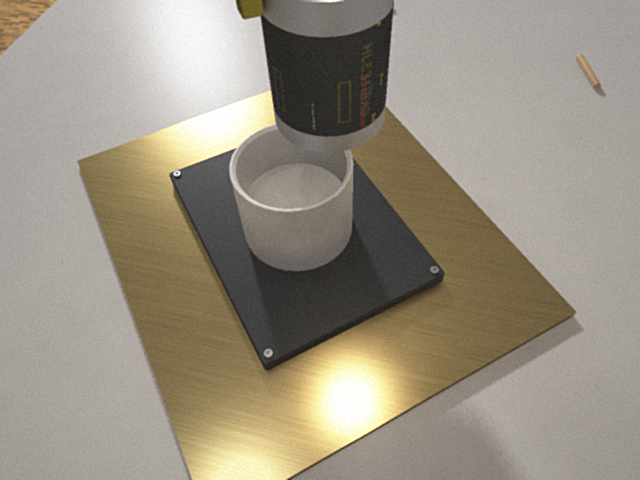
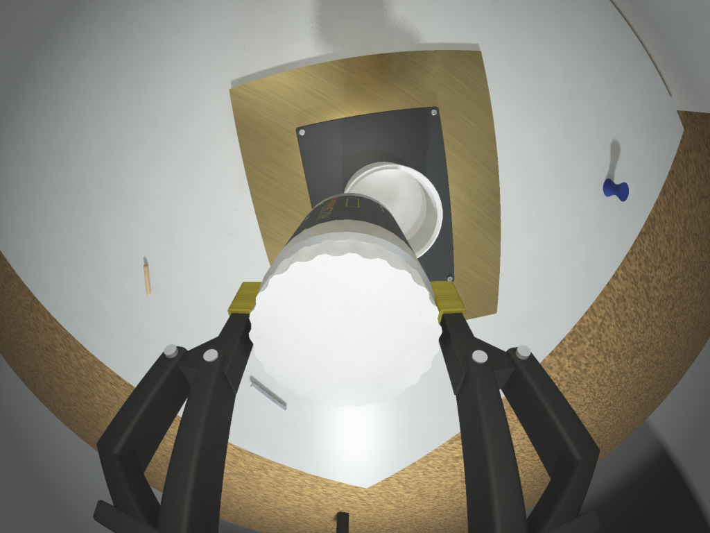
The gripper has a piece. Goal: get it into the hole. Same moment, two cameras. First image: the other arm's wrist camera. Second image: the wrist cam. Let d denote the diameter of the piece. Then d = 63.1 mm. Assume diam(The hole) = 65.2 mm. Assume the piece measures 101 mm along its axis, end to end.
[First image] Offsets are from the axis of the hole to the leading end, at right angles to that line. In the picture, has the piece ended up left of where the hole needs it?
No
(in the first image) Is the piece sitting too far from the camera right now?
Yes
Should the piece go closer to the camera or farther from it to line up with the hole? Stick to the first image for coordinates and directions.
Closer
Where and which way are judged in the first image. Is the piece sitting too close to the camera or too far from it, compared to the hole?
Too far
